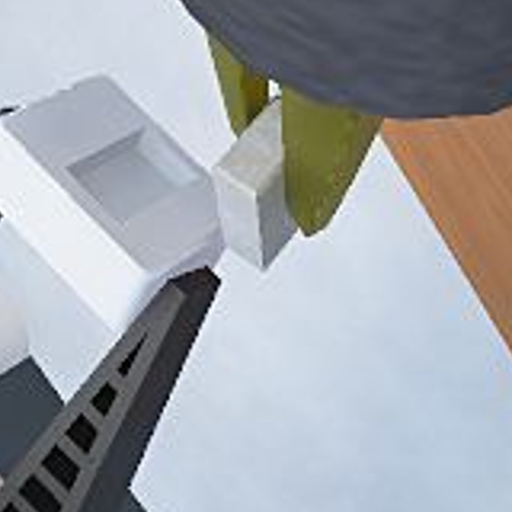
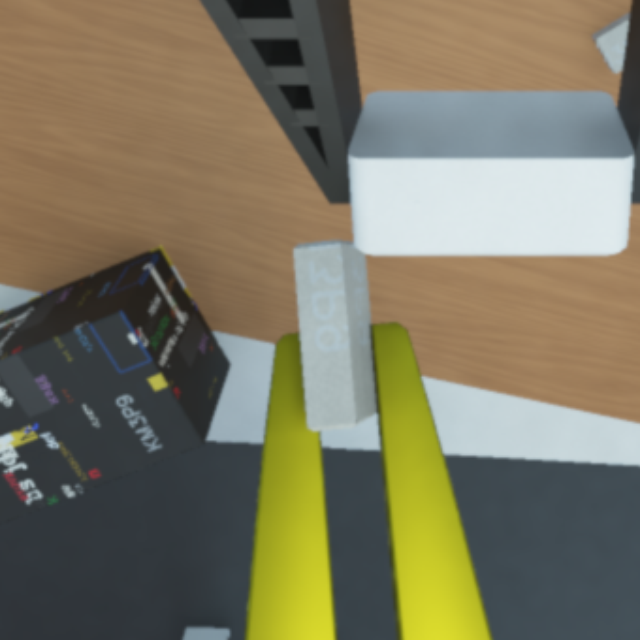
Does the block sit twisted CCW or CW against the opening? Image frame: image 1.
It sits twisted 5.9° CCW.

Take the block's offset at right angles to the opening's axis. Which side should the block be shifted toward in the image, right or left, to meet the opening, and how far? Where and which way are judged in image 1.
Left, 25.6 mm

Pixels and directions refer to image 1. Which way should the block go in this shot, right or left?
It should go left.

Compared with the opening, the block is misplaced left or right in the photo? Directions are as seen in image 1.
Right

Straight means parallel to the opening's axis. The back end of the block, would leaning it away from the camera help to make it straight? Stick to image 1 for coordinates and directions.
Yes

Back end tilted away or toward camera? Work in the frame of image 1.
toward

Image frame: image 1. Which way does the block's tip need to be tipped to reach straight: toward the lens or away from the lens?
Toward the lens, by 27.7°.

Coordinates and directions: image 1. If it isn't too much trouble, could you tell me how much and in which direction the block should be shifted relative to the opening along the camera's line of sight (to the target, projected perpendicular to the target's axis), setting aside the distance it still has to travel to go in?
4.0 mm away from the camera

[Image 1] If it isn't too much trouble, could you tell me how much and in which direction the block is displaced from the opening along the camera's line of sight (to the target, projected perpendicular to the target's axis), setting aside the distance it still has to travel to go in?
4.0 mm toward the camera

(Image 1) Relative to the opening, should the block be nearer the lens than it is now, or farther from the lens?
Farther

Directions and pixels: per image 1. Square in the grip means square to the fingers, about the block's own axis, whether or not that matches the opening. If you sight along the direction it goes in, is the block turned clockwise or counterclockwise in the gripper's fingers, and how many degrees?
Counterclockwise, 21.0 degrees

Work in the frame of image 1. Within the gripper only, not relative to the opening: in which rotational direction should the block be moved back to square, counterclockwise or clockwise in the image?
Clockwise

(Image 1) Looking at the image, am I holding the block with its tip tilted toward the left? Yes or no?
No

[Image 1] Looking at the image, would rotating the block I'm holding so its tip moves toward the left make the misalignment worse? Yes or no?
No
